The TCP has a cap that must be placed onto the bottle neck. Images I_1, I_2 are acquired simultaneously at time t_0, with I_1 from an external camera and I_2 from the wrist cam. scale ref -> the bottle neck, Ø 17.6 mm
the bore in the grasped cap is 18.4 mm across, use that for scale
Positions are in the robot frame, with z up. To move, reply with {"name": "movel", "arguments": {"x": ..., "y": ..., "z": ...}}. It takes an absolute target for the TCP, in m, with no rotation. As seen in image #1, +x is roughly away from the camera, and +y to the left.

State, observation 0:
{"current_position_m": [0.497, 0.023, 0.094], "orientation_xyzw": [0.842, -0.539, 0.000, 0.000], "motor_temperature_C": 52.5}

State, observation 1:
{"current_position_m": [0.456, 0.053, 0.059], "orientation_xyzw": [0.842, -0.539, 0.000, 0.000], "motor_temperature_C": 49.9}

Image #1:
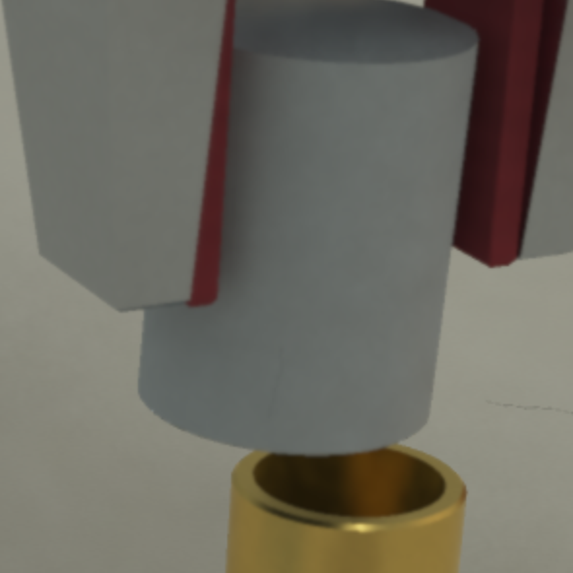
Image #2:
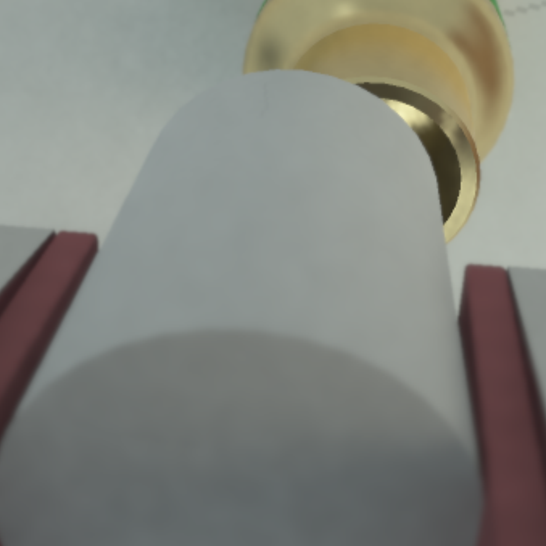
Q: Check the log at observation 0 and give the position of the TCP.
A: [0.497, 0.023, 0.094]
